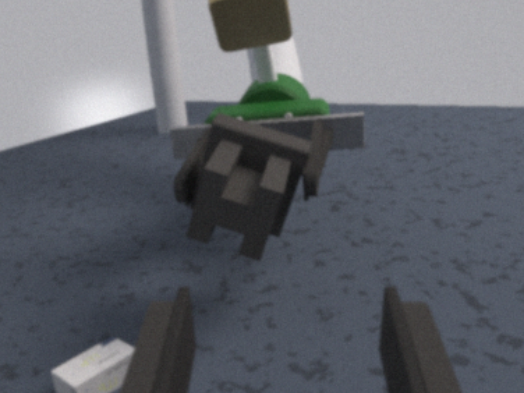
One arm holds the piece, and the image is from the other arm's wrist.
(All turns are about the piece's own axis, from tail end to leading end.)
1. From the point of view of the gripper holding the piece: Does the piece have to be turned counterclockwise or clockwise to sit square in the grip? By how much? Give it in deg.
Clockwise, 22 degrees

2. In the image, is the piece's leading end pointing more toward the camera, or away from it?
Toward
